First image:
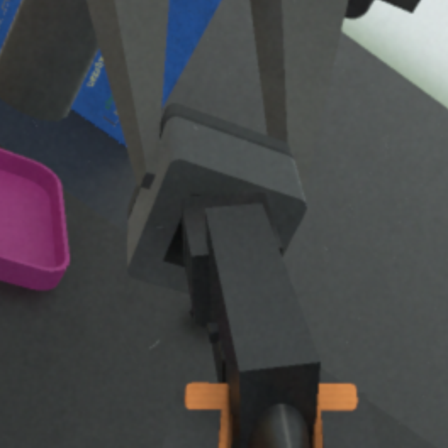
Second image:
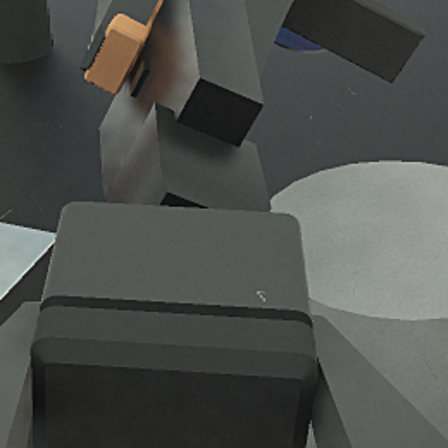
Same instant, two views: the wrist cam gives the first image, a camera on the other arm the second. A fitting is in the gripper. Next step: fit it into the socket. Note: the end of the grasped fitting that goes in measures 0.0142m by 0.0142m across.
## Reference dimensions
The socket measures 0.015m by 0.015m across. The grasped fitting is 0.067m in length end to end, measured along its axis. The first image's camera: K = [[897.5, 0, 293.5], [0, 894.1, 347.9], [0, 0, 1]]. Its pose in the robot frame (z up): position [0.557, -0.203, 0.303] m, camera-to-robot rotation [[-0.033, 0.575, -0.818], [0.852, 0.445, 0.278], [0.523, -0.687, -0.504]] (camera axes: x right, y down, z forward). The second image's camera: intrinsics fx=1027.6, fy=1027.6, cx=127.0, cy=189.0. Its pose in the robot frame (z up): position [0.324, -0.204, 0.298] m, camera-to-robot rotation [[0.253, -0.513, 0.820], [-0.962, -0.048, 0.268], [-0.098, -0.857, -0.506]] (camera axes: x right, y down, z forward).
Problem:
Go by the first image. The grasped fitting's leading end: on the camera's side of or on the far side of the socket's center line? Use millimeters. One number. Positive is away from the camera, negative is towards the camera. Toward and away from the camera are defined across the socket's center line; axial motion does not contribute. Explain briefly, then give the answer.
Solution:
The first image: tip at (221, 221), socket at (216, 239)
The second image: tip at (190, 248), socket at (175, 302)
Let g be the gap along the axis, d the offset away from the first image's camera, and s the offset to the right in the first image
s ≈ 1.4 mm
In the first image it looks -3.0 mm out along the axis: 0.54 g + 0.84 d - 0.01 s = -3.0
In the second image it looks 6.1 mm out along the axis: 0.62 g - 0.69 d + 0.37 s = 6.1
Solving: g = 2.9 mm, d = -5.4 mm
Final answer: -5.4
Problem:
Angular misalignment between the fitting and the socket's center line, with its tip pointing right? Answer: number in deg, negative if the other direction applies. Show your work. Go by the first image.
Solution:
Tip at (221, 221)
50 mm back along its center line: (273, 433)
If it were straight, that would be at (249, 420)
The difference has a component of 22.9 px right
At about 7.54 px/mm, that's 22.9 / 7.54 = 3.0 mm
Its back end leans asin(3.0 / 50) = 3° that way, so its tip points left
Final answer: -3
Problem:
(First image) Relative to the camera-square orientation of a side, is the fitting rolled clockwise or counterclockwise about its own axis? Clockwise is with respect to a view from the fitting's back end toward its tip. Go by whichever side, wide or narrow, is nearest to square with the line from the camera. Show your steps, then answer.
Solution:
Across its tip, its midline runs from (189, 224) to (253, 218)
Square to the camera, that would run from (189, 229) to (253, 214)
So it's rolled about 10° clockwise
Final answer: Clockwise
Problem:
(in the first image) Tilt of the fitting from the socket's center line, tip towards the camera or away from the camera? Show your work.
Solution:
If it were straight, the fitting would be seen about 32° from end-on
It's seen about 35° from end-on
Its back end leans 35 - 32 = 3° away from the camera, so its tip points towards the camera
Final answer: Towards
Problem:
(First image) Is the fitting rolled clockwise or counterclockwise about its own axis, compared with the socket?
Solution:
Counterclockwise
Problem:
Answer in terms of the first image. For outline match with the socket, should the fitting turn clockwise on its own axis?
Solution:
Yes
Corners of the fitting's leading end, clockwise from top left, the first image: (187, 197), (253, 191), (253, 245), (190, 251)
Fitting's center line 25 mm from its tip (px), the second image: (177, 144)
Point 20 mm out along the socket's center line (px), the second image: (179, 206)
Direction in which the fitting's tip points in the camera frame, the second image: [0.01, 0.51, -0.86]
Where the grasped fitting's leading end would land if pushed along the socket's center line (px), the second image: (189, 264)
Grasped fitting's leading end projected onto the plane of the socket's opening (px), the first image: (220, 212)
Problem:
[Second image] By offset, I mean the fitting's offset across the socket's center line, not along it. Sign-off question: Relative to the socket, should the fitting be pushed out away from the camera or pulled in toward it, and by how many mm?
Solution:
Out away from the camera, 5.4 mm
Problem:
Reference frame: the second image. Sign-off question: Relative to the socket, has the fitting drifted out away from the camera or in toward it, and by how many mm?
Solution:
In toward the camera, 5.4 mm
